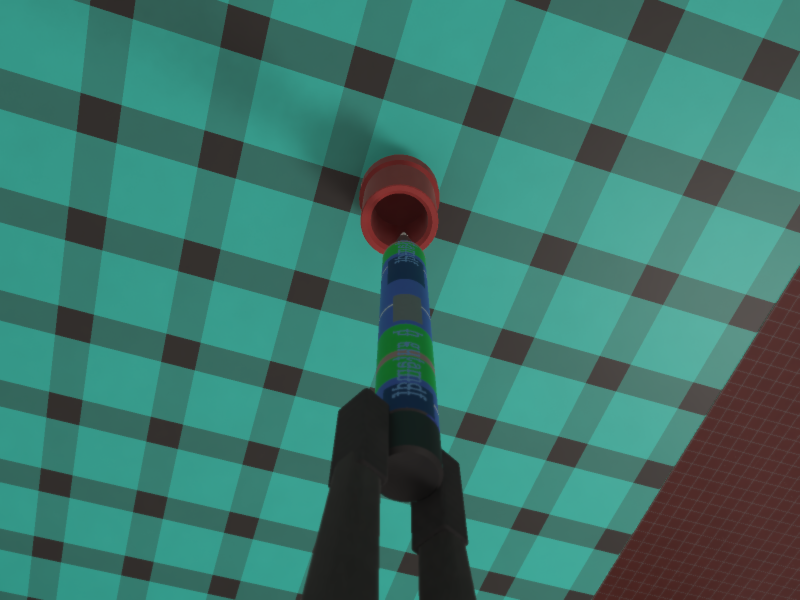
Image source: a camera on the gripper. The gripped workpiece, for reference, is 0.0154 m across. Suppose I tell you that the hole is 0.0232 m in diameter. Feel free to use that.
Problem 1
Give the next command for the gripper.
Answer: It's lined up and straight, so guide it straight in.
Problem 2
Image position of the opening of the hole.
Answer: (399,222)
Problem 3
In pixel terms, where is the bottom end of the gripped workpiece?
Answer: (403,234)
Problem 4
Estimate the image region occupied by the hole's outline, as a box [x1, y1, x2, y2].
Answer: [370, 194, 428, 249]
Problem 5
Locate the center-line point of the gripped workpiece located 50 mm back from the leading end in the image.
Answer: (404,289)
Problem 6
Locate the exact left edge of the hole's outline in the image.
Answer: (370,222)
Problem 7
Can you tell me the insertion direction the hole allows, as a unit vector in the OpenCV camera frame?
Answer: [0.00, -0.45, 0.90]
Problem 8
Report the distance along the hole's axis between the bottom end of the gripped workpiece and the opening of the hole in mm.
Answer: 9 mm
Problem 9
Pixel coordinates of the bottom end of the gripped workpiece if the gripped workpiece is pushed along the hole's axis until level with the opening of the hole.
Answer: (403,226)
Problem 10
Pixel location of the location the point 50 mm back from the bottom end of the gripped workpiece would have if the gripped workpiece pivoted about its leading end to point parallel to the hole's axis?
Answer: (404,289)
